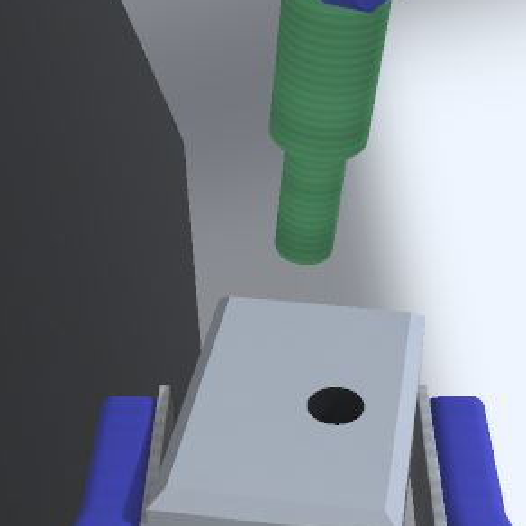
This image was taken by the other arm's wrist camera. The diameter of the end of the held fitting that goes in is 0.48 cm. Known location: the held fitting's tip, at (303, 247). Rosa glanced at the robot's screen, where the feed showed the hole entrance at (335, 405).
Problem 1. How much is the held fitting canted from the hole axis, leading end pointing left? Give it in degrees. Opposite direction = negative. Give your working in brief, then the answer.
Leading end at (303, 247)
10 mm back along its center line: (317, 140)
If it were straight, that would be at (304, 134)
The difference has a component of 13.8 px right
At about 13.3 px/mm, that's 13.8 / 13.3 = 1.0 mm
Its back end leans asin(1.0 / 10) = 6° that way, so its leading end points left
Final answer: 6
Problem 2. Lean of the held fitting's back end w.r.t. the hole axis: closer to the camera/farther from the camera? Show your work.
If it were straight, the held fitting would be seen about 57° from end-on
It's seen about 53° from end-on
Its back end leans 57 - 53 = 4° closer to the camera, so its leading end points farther from the camera
Final answer: Closer
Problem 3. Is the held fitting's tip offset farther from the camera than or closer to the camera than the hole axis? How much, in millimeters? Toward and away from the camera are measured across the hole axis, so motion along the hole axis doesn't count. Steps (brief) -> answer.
Leading end at (303, 247), hole at (335, 405)
Gap along the axis ≈ 21.2 mm
Pushed straight in, it lands at (302, 439)
Its miss has a component of 35.0 px closer to the camera
Scale that way ≈ 6.93 px/mm
Offset = 35.0 / 6.93 = 5.1 mm
Final answer: Closer, 5.1 mm
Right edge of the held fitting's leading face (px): (332, 250)
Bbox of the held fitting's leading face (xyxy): [274, 229, 332, 266]
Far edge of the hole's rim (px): (335, 387)
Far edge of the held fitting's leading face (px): (304, 229)
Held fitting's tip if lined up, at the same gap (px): (341, 215)
